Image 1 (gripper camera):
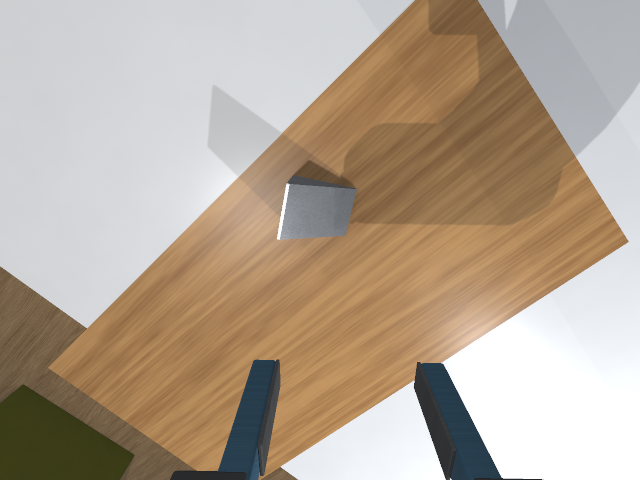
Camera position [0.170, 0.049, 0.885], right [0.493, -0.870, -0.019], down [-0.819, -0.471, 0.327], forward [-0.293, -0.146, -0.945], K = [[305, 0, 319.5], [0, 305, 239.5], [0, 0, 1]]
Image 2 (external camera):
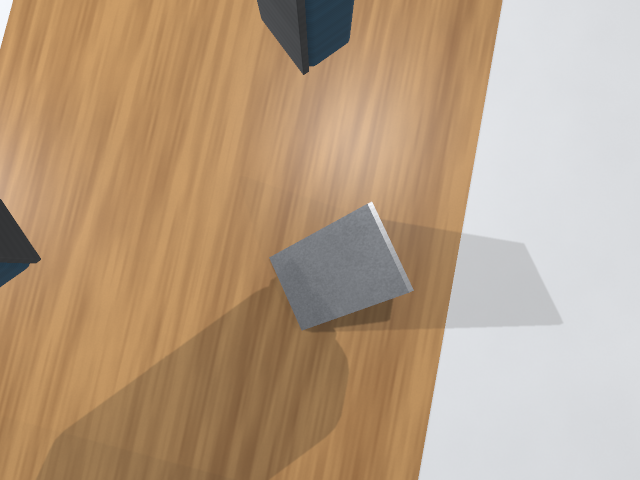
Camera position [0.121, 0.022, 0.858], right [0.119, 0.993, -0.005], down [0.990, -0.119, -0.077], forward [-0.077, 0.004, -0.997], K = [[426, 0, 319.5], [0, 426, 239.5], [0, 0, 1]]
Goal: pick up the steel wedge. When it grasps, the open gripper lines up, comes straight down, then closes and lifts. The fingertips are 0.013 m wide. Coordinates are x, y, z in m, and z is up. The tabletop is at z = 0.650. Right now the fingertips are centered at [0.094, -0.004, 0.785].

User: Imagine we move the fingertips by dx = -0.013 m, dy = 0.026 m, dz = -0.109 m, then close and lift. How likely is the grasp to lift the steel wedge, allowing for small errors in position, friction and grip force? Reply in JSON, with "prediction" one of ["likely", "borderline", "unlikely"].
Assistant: {"prediction": "unlikely"}

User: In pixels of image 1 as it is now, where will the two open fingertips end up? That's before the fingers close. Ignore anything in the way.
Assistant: [261, 262] and [335, 263]
